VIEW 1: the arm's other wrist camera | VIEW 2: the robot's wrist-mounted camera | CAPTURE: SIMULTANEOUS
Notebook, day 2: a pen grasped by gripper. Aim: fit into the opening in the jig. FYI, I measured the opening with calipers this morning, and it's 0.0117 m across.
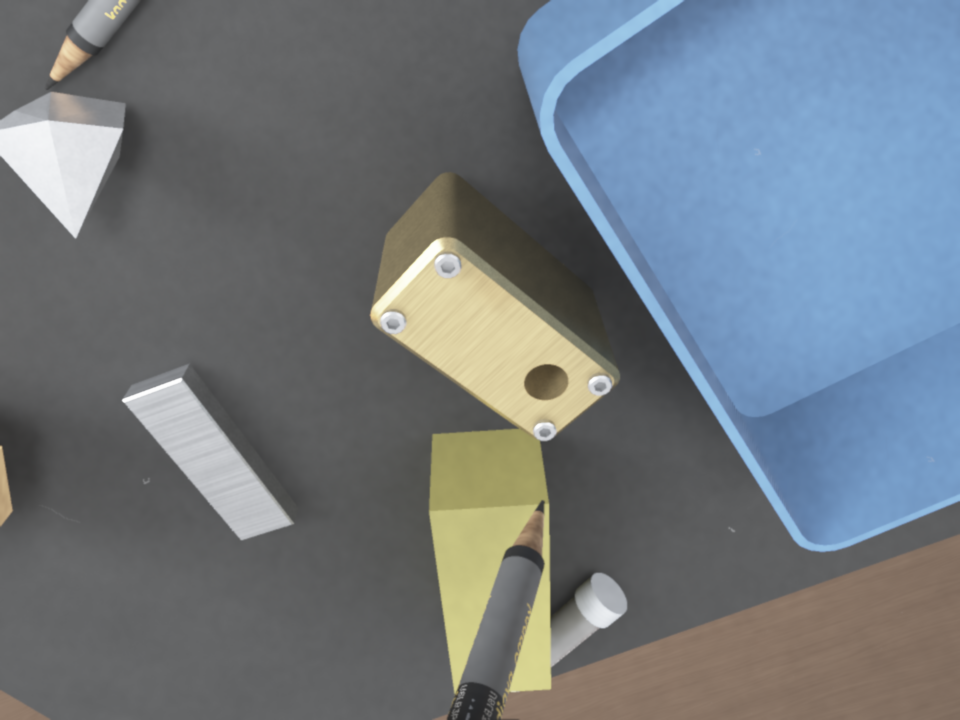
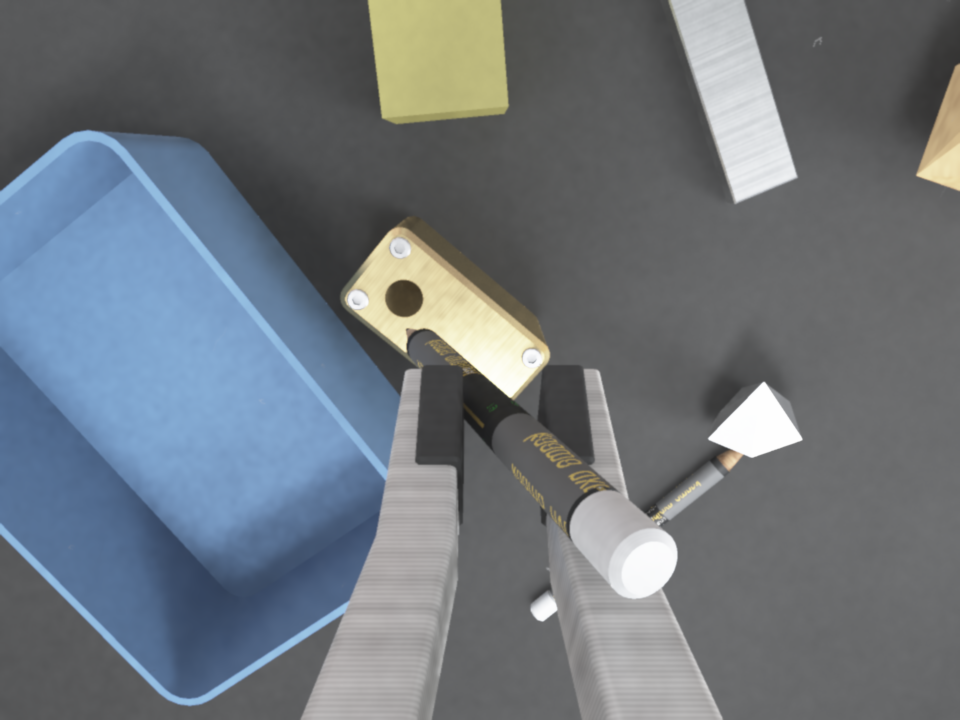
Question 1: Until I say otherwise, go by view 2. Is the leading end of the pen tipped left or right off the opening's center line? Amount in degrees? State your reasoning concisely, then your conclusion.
Leading end at [407, 329]
50 mm back along its center line: [467, 389]
If it were straight, that would be at [380, 392]
The difference has a component of 85.7 px right
At about 5.52 px/mm, that's 85.7 / 5.52 = 15.5 mm
Its tail end leans asin(15.5 / 50) = 18° that way, so its leading end points left
=> 18° left
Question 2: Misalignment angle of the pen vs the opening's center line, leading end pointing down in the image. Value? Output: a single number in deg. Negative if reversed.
0
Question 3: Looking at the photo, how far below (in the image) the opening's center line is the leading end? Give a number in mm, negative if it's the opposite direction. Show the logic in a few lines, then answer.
Leading end at [407, 329], opening at [404, 298]
Gap along the axis ≈ 42.7 mm
Pushed straight in, it lands at [420, 297]
Its miss has a component of 1.1 px up in the image
Scale that way ≈ 3.26 px/mm
Offset = 1.1 / 3.26 = 0.3 mm
=> -0.3
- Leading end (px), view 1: [542, 501]
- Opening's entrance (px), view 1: [546, 382]
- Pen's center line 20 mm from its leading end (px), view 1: [520, 573]
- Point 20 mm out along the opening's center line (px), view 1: [554, 431]
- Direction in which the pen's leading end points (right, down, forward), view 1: [0.29, -0.53, 0.80]
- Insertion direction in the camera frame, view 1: [-0.03, -0.56, 0.83]
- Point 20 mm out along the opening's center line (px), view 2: [396, 312]
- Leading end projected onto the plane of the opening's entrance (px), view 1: [526, 383]
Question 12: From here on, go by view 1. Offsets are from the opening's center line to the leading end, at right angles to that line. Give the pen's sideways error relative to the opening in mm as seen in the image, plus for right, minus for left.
-5.0 mm
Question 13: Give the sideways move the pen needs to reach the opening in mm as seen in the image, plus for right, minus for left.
+5.0 mm
